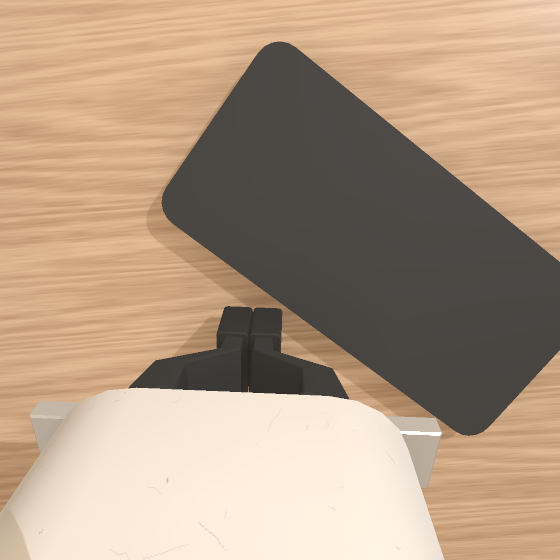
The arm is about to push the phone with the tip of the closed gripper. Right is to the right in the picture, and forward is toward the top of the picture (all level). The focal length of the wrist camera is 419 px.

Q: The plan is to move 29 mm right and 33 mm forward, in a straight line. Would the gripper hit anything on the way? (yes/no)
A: yes

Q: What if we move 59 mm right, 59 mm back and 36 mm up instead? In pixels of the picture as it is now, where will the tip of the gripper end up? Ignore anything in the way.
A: (435, 555)

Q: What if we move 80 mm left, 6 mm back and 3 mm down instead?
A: (45, 346)

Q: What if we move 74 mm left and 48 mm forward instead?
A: (44, 204)

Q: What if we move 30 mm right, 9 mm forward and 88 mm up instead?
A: (395, 452)
